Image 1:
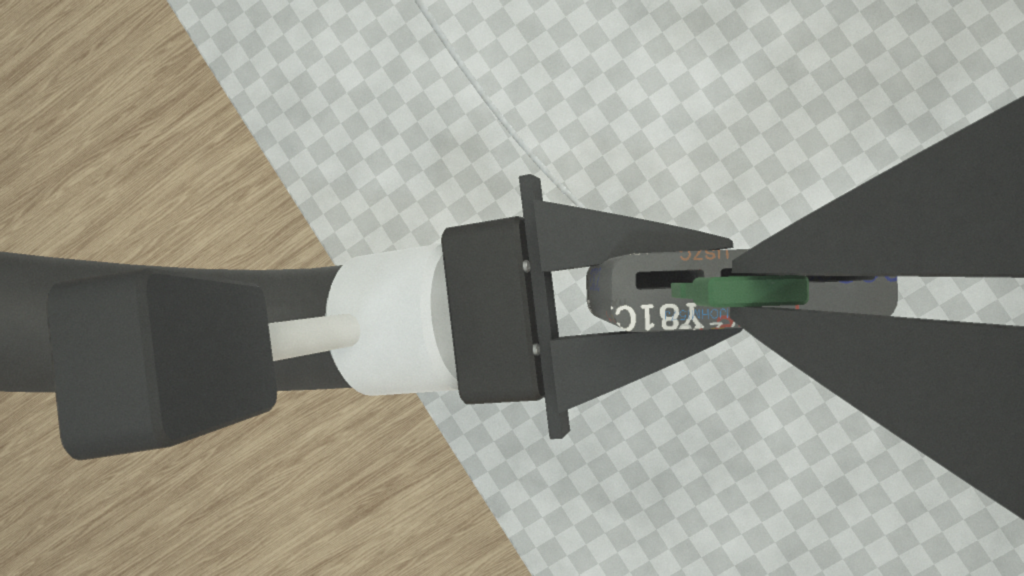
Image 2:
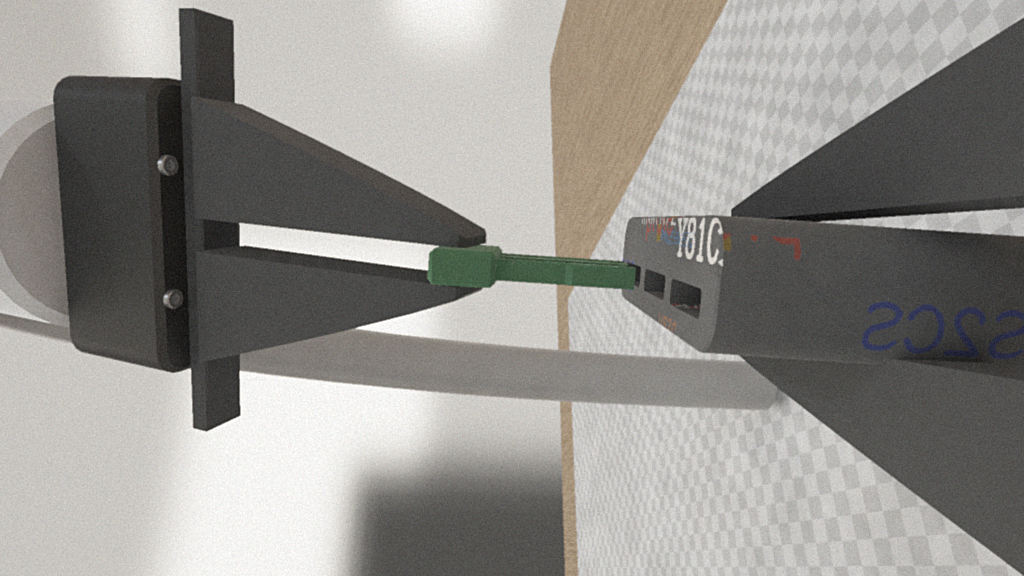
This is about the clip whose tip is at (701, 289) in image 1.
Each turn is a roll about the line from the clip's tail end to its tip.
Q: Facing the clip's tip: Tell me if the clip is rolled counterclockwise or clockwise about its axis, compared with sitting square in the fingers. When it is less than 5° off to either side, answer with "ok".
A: ok

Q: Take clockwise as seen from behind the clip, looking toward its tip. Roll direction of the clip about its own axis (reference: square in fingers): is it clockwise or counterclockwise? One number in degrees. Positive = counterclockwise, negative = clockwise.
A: 4
